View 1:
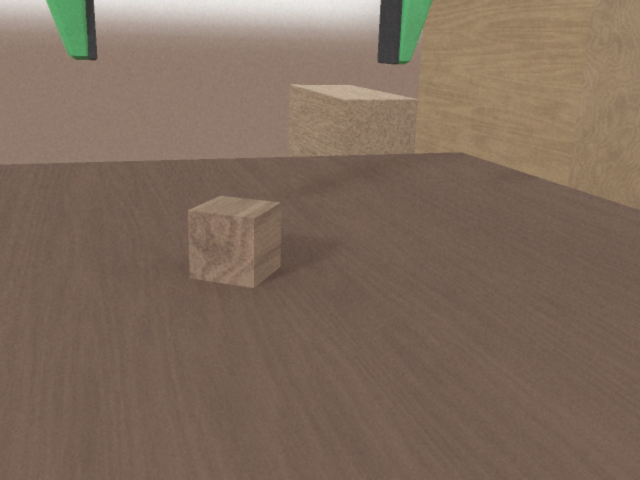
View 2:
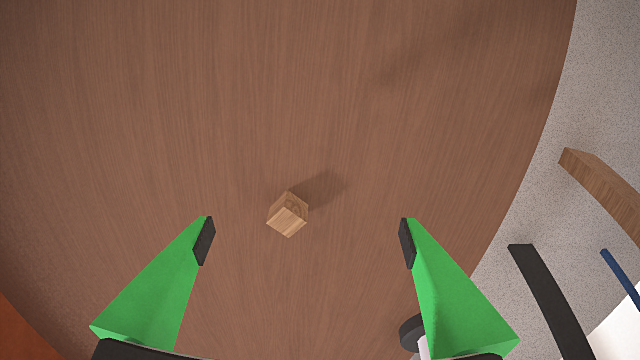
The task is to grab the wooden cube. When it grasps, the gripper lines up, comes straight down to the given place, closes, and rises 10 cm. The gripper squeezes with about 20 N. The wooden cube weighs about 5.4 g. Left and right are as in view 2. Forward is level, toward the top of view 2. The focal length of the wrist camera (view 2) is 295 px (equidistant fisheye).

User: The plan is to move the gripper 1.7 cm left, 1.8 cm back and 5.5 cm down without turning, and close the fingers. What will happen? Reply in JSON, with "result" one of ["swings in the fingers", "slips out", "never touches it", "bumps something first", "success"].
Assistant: {"result": "slips out"}
